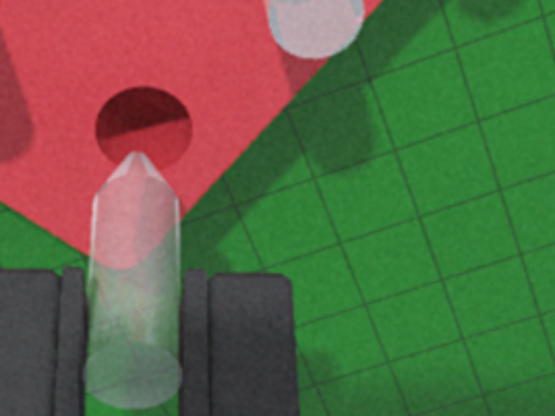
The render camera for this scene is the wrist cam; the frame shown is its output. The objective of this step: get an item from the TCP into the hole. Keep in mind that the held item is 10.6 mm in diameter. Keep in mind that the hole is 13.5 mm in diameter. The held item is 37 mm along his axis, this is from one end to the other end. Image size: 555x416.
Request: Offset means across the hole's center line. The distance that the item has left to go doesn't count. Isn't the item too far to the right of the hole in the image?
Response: No
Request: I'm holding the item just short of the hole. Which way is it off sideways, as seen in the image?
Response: Left.
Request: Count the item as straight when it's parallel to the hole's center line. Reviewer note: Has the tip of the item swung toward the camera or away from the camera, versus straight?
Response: The tip has swung 8.8° toward the camera.
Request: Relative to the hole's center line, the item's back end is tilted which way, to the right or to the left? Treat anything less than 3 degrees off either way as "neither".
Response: neither
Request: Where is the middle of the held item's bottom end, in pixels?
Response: (136, 159)
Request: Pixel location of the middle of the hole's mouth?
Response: (143, 130)
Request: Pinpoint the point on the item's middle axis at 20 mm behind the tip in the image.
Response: (134, 265)
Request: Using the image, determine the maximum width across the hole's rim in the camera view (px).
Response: 98 px
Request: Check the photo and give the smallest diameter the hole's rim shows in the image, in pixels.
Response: 86 px
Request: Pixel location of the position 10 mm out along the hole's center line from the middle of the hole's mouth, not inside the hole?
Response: (143, 166)
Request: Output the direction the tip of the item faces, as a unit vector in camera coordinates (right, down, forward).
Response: [0.00, -0.60, 0.80]
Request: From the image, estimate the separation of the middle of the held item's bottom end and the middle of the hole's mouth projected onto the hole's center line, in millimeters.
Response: 8 mm
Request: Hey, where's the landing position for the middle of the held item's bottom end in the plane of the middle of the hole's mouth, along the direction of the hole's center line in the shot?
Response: (137, 130)
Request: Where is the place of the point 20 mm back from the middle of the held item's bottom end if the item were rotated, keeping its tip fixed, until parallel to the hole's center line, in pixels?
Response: (134, 244)
